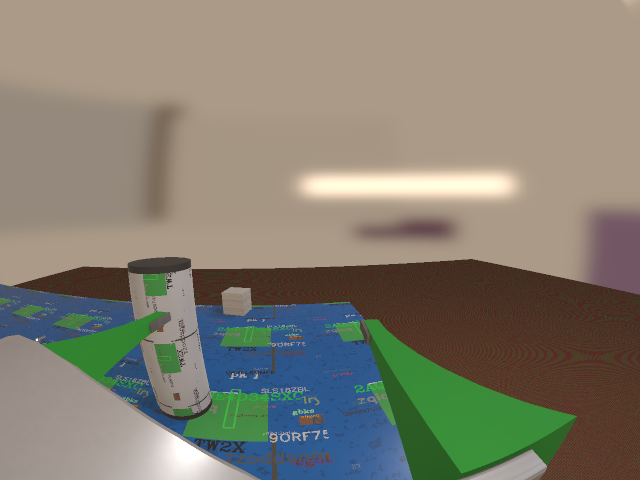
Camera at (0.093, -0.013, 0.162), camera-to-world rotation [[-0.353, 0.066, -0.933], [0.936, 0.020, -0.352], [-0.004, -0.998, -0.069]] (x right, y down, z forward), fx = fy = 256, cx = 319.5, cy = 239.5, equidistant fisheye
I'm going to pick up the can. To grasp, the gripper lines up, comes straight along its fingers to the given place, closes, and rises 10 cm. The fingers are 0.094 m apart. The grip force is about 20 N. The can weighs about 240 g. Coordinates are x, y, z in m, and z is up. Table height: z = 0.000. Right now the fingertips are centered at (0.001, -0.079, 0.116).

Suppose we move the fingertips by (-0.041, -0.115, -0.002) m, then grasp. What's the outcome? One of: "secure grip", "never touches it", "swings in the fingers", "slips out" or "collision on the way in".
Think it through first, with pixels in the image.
Open fingertips: (135, 278) and (225, 284)
Their height above the table: 0.114 m
Way in: clear.
The fingers overlap it by 0.044 m from their tips.
Width at the pads: 0.052 m
Once gripped, the pads press on it head-on.
Weight: about 240 g
Center of mass: (169, 340)
The pads can hold that.
Answer: secure grip
